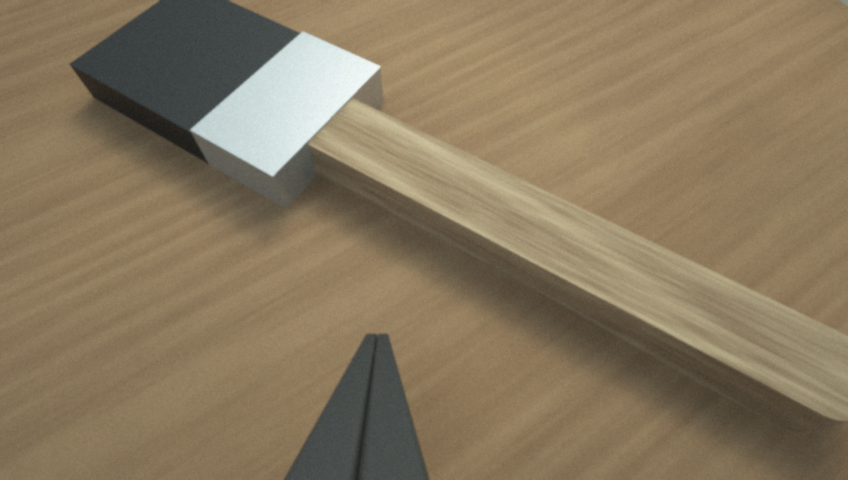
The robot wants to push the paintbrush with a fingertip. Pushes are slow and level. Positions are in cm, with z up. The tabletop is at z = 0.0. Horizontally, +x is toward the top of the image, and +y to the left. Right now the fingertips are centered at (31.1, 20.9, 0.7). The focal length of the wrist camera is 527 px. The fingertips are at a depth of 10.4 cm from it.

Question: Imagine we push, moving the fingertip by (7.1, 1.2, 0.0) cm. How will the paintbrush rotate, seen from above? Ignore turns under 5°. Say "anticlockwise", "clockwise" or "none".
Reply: none

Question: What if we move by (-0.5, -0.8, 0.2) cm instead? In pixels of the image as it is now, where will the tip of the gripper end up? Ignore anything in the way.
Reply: (416, 371)

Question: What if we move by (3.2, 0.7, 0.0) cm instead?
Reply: (355, 215)

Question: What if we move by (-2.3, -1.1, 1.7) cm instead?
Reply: (435, 459)

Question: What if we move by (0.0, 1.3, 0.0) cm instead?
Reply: (311, 349)
